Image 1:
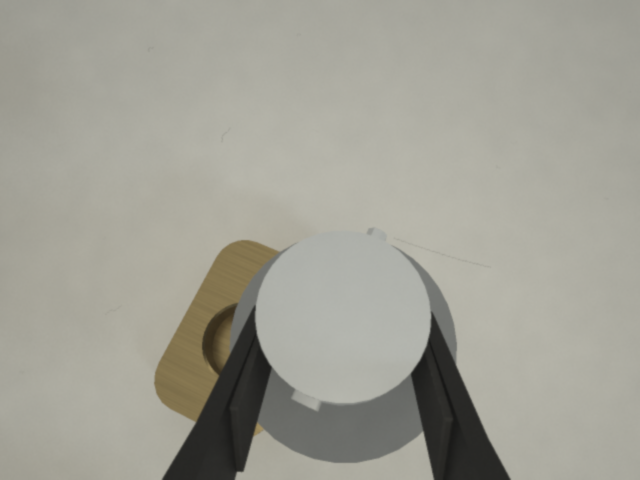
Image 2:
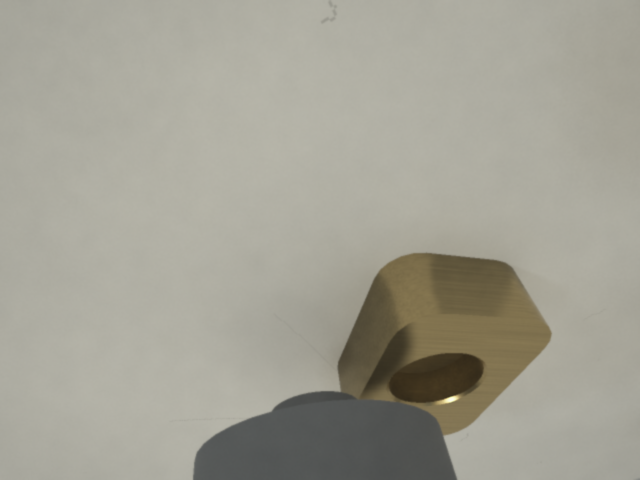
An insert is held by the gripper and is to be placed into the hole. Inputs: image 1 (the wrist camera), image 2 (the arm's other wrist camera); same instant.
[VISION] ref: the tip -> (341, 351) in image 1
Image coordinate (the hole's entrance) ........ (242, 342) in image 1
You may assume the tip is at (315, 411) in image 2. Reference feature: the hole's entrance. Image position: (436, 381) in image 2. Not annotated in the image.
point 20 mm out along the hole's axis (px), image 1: (227, 334)
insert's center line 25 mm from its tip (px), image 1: (341, 335)
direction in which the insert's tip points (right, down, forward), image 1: [0.05, 0.39, 0.92]
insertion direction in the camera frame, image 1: [0.03, 0.32, 0.95]
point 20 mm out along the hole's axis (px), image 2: (464, 467)
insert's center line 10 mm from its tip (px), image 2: (320, 455)
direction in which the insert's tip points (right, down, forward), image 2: [-0.12, -0.71, 0.69]
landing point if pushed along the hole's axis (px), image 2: (314, 398)
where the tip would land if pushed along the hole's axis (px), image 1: (341, 352)

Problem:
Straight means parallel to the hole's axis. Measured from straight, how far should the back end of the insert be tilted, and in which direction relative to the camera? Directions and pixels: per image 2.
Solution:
4°, toward the camera

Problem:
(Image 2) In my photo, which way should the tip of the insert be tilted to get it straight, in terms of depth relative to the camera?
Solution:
Away from the camera

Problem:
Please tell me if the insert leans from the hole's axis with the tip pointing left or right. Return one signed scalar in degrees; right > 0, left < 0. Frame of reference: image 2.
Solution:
-1

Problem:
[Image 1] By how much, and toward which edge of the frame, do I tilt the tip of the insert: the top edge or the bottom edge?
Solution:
4° toward the top edge
